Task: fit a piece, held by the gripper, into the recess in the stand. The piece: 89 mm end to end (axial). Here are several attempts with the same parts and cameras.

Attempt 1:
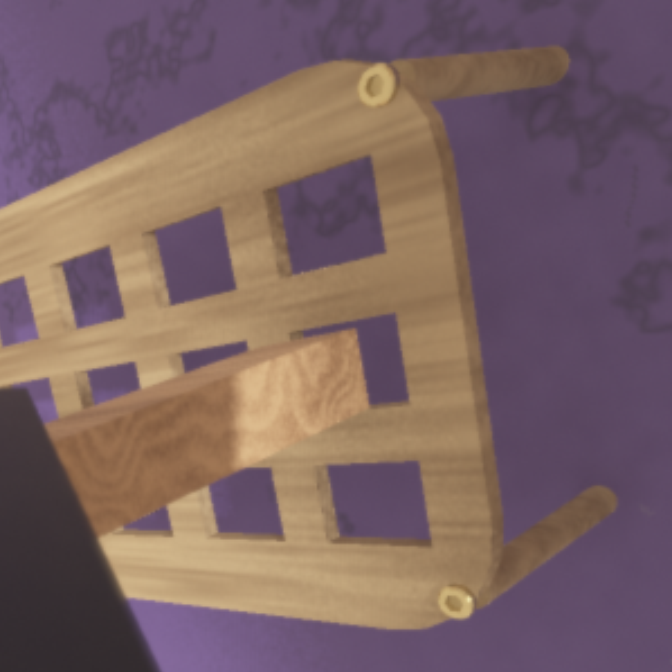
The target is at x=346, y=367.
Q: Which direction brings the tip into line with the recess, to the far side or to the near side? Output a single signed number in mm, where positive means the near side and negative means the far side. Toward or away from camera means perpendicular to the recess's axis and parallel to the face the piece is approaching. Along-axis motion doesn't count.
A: 2
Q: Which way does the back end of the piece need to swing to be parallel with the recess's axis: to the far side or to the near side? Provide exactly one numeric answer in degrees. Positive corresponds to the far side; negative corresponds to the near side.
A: 3
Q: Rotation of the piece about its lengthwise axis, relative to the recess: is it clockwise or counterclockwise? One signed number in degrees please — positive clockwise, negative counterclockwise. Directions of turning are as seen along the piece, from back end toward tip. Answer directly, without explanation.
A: 0
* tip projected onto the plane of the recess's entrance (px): x=334, y=367
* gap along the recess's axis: 5 mm

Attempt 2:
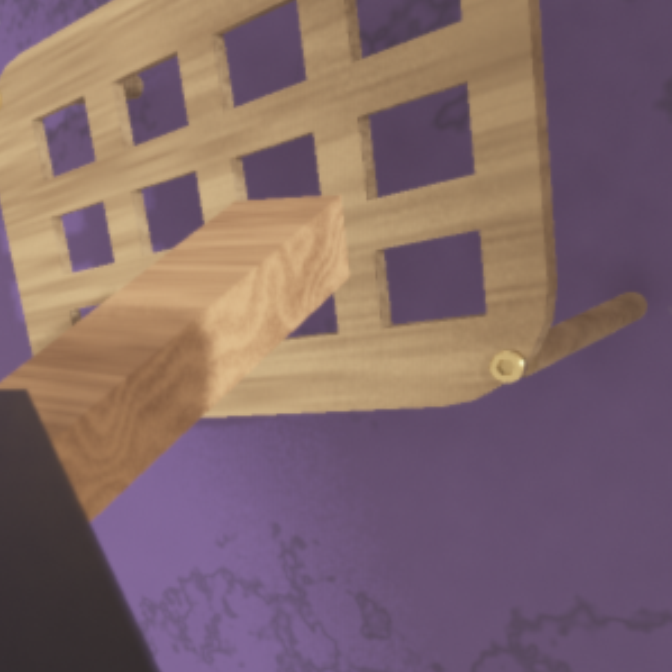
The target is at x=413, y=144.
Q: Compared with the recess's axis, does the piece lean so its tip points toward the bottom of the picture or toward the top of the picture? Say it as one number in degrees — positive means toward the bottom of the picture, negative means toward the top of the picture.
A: -16
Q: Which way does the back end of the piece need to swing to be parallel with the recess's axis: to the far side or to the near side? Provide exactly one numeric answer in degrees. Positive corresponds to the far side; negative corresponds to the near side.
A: 2
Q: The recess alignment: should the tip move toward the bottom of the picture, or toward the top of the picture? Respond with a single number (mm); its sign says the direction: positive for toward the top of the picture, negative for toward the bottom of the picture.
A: 8
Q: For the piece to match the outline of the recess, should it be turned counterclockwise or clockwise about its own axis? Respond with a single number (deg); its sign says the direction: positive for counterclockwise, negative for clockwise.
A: 11
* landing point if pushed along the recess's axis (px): x=422, y=204
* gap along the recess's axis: 32 mm

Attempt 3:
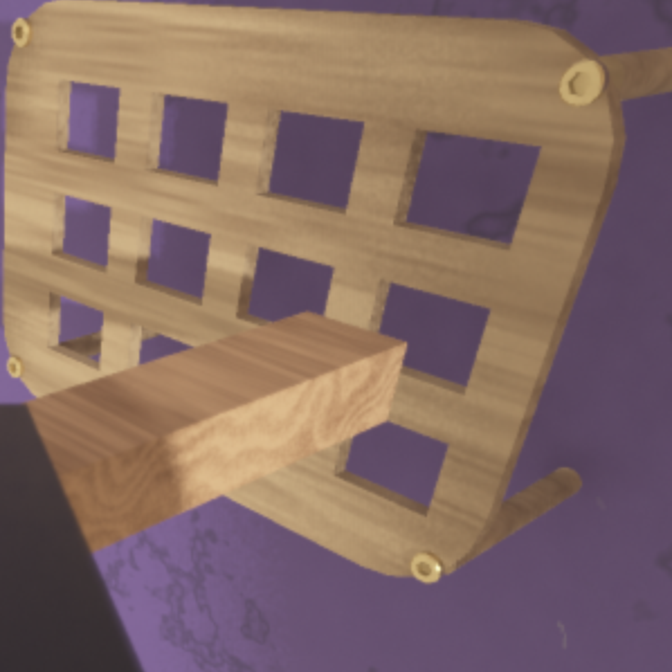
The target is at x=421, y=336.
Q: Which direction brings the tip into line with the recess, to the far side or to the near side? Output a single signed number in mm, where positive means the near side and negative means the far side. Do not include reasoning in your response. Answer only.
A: 0
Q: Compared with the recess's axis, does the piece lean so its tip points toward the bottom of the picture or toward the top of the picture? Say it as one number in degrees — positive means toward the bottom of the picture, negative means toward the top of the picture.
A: 0
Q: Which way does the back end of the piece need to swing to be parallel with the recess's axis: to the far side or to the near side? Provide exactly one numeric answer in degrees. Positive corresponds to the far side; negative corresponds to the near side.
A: 0
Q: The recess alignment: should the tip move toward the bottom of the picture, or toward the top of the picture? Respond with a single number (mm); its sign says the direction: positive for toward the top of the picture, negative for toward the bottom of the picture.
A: 0
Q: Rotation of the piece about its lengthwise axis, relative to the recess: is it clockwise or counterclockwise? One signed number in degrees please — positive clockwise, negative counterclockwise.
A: 0
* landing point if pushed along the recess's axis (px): x=421, y=336
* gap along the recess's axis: 17 mm

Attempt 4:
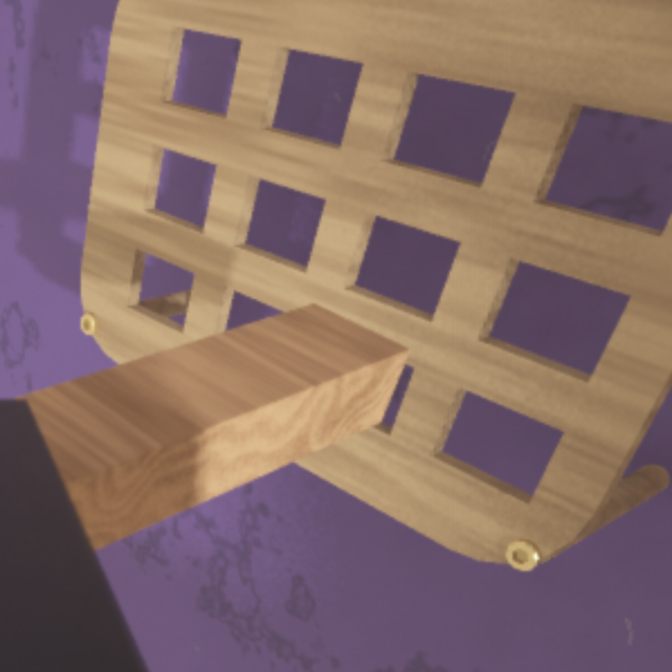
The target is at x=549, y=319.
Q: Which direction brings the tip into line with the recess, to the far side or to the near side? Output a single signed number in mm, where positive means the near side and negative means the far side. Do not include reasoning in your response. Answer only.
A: 10
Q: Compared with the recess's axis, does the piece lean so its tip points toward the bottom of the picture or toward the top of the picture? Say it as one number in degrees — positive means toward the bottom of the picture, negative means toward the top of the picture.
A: -2
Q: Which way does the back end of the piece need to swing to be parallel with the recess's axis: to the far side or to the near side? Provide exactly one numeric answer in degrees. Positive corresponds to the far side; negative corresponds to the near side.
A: 0
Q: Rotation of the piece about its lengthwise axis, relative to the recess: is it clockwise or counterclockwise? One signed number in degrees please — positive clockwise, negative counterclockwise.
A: 3
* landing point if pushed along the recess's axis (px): x=472, y=322
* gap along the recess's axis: 29 mm
